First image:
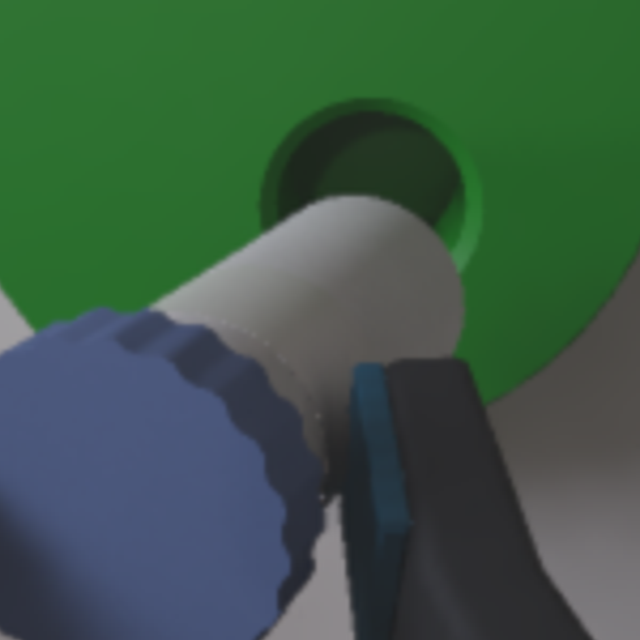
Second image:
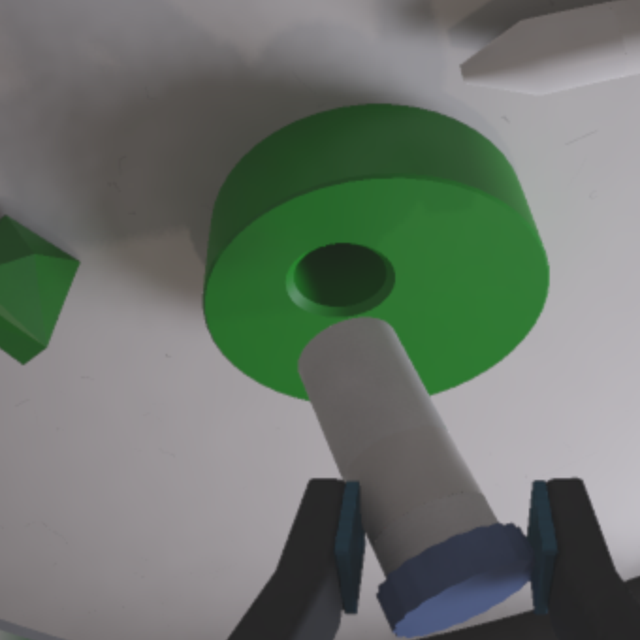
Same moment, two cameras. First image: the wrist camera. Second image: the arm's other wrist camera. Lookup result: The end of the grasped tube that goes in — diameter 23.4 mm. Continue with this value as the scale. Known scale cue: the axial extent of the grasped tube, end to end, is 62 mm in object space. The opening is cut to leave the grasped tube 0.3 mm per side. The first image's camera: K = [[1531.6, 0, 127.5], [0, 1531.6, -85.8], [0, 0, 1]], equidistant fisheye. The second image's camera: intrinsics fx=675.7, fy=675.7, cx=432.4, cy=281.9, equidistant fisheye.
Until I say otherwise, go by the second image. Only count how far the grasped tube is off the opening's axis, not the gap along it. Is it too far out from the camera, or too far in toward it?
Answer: Too far in toward the camera, 4.6 mm.
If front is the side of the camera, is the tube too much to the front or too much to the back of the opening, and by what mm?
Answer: Too much to the front, 4.6 mm.
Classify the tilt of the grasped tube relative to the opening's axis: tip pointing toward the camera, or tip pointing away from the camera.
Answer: Away
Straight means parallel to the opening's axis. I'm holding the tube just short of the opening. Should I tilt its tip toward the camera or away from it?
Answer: Toward the camera.
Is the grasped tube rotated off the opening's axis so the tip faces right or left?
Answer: Left
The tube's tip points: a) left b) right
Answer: a
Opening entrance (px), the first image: (370, 208)
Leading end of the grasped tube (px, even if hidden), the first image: (362, 298)
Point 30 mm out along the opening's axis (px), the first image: (364, 268)
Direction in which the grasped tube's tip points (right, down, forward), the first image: [0.44, -0.04, 0.90]
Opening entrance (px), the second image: (340, 282)
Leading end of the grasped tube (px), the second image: (346, 351)
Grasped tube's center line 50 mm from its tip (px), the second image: (439, 545)
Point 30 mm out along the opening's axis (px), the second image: (349, 380)
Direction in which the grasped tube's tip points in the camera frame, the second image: [-0.41, -0.66, 0.63]
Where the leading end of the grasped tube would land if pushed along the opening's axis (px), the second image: (339, 269)
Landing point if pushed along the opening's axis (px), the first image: (367, 244)
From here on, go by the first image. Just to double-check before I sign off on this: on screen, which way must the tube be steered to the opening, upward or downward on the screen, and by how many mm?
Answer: Upward, 4.6 mm
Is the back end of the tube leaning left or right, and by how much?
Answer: Left, 16°
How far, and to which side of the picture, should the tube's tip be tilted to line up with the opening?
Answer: 16° to the left
